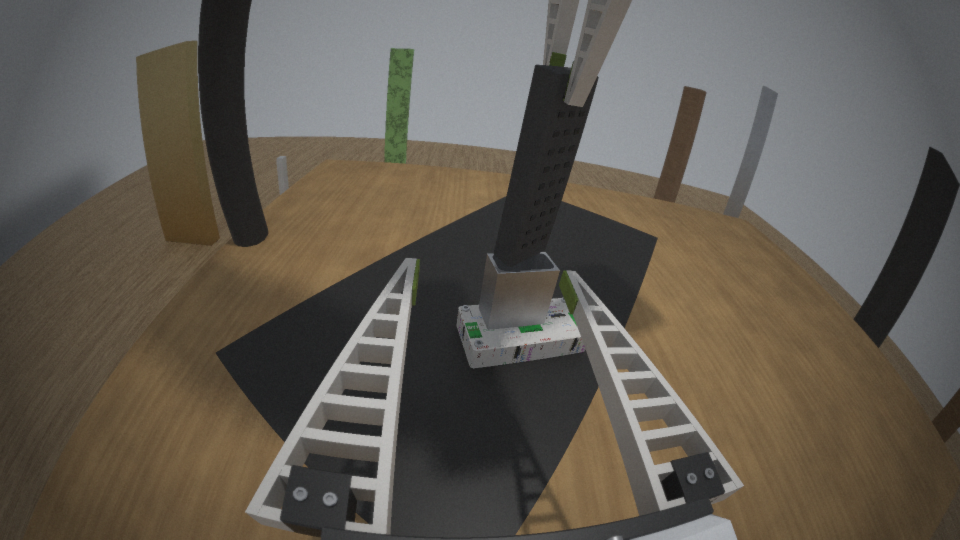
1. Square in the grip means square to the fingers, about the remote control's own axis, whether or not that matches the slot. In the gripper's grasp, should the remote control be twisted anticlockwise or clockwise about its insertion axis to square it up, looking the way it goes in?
Clockwise
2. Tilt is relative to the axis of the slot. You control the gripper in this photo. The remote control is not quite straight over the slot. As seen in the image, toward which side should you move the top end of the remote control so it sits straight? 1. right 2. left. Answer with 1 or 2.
2
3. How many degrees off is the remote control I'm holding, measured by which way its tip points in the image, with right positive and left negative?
-3°
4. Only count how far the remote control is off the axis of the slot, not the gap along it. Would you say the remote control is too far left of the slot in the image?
Yes
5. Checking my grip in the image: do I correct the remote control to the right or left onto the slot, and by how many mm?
Right, 4.1 mm
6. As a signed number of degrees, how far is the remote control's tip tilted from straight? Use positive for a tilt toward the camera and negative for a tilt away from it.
-9°
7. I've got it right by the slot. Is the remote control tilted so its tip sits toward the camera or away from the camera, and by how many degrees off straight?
Tip away from the camera, 9°
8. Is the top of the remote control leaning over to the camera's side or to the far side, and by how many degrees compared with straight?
To the camera's side, 9 degrees.
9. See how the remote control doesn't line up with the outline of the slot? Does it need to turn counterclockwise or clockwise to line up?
clockwise
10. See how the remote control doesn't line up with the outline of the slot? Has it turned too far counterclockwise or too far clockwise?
counterclockwise
